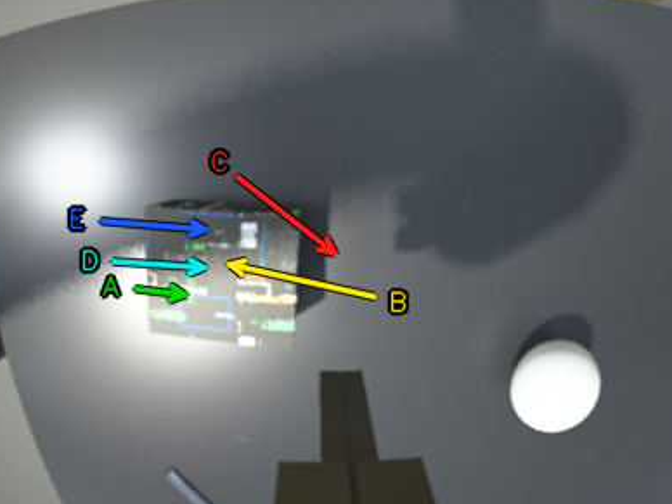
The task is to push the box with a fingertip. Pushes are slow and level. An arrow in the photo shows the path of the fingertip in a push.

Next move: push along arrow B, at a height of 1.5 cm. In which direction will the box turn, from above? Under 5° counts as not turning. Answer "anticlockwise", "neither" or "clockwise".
neither
